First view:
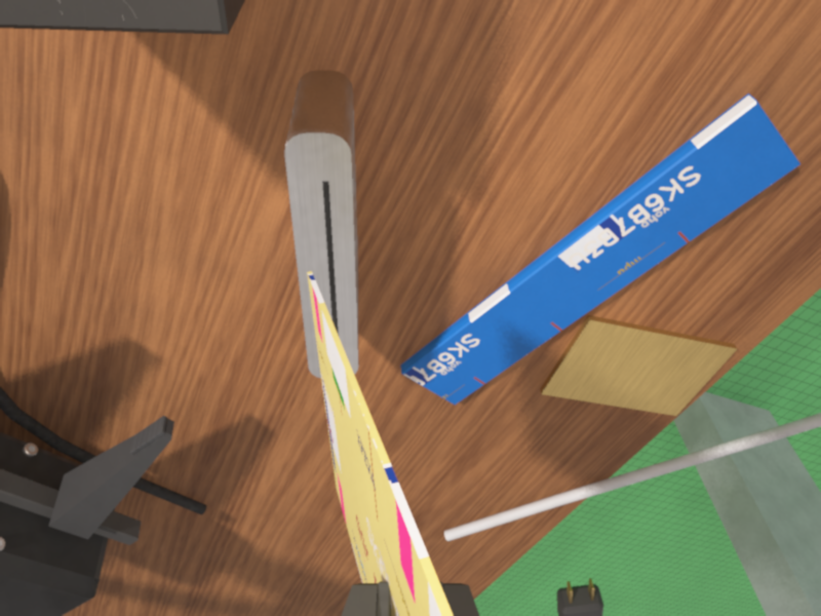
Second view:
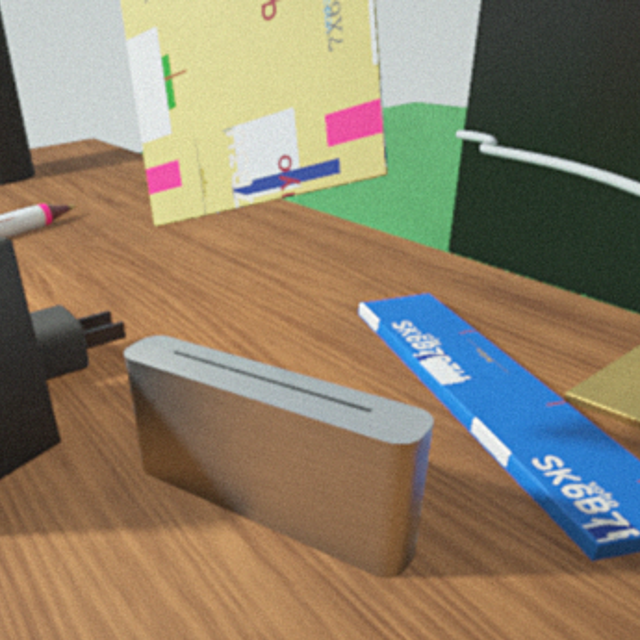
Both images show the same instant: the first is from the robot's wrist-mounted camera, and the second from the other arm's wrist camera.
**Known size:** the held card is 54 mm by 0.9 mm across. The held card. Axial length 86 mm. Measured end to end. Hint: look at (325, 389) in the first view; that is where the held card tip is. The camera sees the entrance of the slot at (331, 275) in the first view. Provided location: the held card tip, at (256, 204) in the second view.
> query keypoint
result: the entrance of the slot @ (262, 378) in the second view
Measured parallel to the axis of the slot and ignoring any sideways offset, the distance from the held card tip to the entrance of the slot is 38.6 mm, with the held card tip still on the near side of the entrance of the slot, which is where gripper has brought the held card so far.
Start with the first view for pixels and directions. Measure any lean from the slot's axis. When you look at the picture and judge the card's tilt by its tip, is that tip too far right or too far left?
The tip is too far left.
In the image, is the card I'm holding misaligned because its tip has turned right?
No
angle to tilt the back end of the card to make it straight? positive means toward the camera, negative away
-17°
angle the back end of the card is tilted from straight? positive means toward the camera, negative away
+17°
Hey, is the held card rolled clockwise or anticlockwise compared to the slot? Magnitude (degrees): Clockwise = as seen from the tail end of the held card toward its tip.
2° anticlockwise
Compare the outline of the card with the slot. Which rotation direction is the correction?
Clockwise
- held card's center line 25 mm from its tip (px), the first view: (349, 465)
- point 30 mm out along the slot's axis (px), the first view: (326, 359)
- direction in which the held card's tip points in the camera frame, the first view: [-0.29, -0.42, 0.86]
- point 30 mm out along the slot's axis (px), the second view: (257, 247)
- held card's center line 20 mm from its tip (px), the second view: (243, 92)
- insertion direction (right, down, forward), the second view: [0.07, 0.82, 0.57]
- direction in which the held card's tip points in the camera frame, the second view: [0.14, 0.96, 0.24]
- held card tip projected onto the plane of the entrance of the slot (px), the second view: (262, 378)
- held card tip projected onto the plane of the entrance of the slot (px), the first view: (331, 274)
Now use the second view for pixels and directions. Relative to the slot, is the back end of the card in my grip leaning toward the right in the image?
No
